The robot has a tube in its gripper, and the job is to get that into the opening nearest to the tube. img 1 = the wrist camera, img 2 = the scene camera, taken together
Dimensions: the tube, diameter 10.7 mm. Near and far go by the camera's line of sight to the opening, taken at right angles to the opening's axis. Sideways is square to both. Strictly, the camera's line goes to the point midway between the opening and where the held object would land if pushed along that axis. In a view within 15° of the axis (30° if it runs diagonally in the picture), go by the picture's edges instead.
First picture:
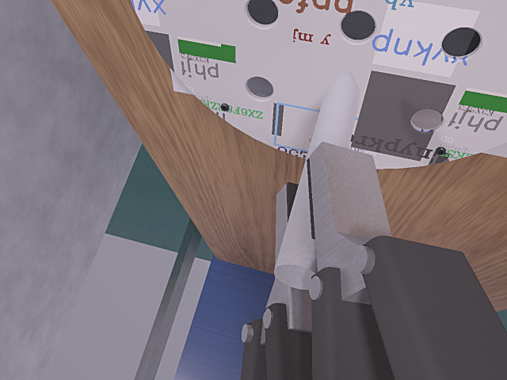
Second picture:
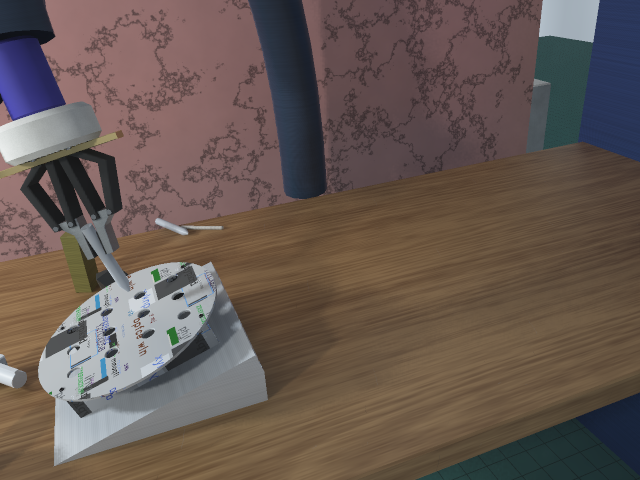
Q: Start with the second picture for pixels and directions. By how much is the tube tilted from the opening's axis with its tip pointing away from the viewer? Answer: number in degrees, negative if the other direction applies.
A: 0
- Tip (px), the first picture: [347, 74]
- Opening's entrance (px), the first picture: [357, 28]
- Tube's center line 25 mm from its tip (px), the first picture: [334, 124]
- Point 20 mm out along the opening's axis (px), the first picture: [349, 59]
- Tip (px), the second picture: [128, 290]
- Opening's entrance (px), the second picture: [143, 312]
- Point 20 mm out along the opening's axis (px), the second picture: [133, 297]
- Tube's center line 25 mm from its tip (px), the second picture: [115, 270]
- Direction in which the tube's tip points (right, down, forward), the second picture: [0.32, 0.79, 0.52]
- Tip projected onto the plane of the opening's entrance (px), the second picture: [143, 312]
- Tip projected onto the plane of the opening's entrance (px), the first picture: [358, 27]
